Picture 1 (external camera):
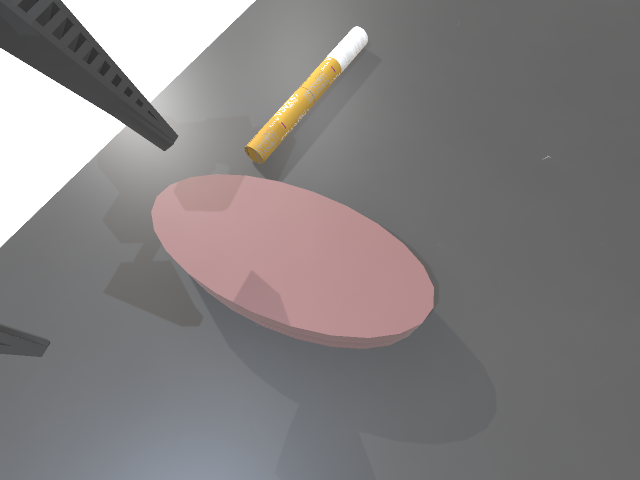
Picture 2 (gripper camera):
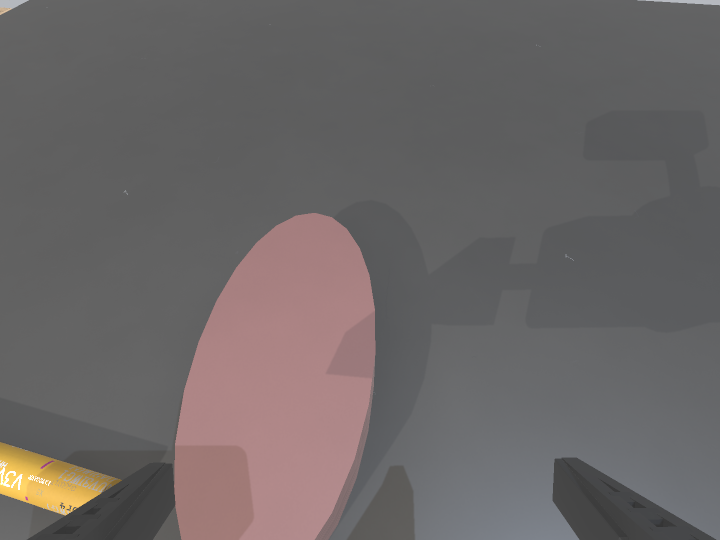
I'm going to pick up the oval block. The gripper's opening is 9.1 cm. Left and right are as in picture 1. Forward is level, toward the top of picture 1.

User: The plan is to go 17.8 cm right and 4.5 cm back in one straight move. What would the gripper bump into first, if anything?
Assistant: Nothing
